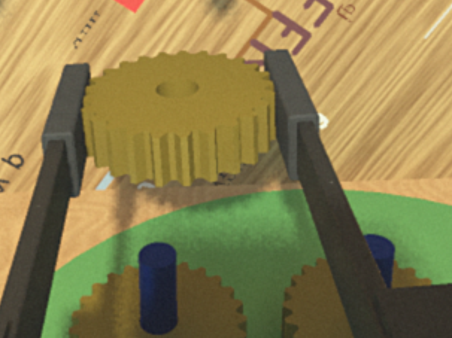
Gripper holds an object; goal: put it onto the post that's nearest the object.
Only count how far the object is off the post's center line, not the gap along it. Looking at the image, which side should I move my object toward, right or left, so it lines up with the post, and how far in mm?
Left, 6.7 mm
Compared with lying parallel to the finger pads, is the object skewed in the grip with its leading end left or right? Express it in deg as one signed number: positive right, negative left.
0
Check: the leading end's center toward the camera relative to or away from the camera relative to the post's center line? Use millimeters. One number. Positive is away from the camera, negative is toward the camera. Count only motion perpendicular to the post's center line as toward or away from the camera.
+2.3
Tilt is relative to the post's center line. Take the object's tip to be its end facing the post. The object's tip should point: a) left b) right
a
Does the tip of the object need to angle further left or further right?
Further left
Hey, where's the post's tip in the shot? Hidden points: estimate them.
(157, 254)
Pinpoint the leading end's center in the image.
(180, 131)
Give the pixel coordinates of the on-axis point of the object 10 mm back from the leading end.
(177, 97)
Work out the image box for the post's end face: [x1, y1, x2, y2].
[138, 241, 176, 267]
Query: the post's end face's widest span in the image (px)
38
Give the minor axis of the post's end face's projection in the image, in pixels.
26
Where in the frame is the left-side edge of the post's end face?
(138, 255)
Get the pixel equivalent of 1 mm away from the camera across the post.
2.4
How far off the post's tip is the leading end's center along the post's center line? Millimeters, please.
37.2 mm
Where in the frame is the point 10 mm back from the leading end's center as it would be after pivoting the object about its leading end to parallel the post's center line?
(179, 97)
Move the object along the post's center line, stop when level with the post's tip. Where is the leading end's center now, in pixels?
(181, 248)
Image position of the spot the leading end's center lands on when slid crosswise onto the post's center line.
(155, 136)
